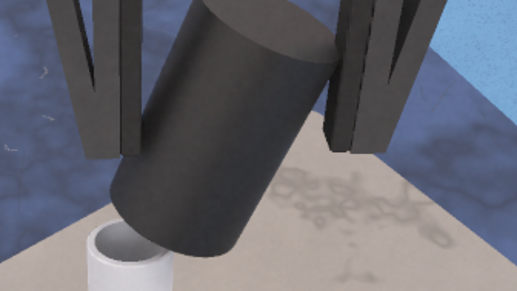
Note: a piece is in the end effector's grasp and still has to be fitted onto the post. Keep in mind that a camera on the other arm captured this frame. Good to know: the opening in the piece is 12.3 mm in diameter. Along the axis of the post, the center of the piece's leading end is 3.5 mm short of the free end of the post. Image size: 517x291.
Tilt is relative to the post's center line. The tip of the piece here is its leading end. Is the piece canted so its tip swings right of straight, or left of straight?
Left
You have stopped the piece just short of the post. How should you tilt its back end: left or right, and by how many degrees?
Left, 21.9°
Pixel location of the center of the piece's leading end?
(173, 213)
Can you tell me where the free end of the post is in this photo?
(130, 240)
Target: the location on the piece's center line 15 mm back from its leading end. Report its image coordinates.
(226, 108)
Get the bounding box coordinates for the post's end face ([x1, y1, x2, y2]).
[86, 216, 173, 266]
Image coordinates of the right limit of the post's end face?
(174, 241)
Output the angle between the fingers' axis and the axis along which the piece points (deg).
21.9
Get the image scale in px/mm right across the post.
8.1
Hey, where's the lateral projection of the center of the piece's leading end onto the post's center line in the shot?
(130, 216)
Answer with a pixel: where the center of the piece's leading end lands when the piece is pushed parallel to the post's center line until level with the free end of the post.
(172, 238)
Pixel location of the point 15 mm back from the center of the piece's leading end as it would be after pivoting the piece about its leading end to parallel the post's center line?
(176, 99)
